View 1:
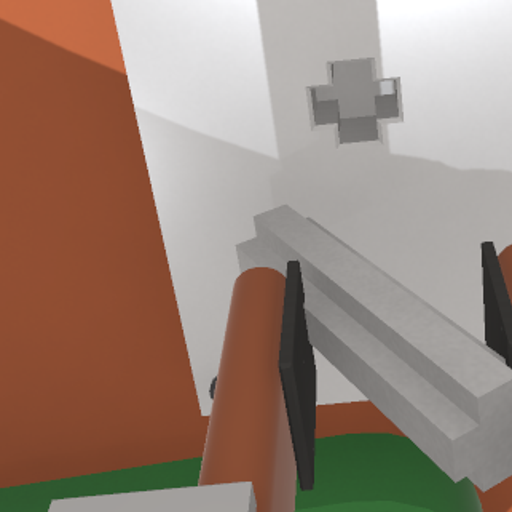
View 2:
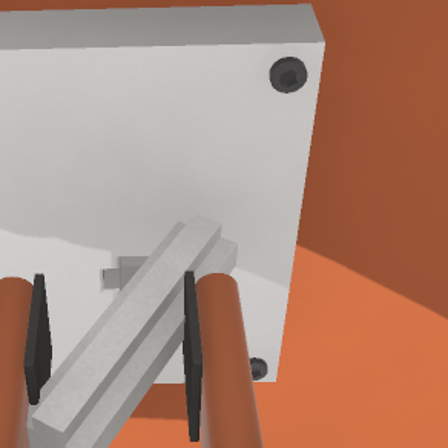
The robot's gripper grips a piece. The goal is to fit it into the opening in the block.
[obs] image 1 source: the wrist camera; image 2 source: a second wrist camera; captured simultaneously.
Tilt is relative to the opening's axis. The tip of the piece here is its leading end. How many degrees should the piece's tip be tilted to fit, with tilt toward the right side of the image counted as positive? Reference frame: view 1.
31°

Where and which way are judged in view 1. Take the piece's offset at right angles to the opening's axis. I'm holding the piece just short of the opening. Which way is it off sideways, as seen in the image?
Left.

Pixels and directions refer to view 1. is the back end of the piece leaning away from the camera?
no

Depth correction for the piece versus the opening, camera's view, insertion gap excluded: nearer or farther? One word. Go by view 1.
nearer

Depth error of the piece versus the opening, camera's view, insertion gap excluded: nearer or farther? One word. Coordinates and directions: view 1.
farther

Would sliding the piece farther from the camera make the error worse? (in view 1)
Yes
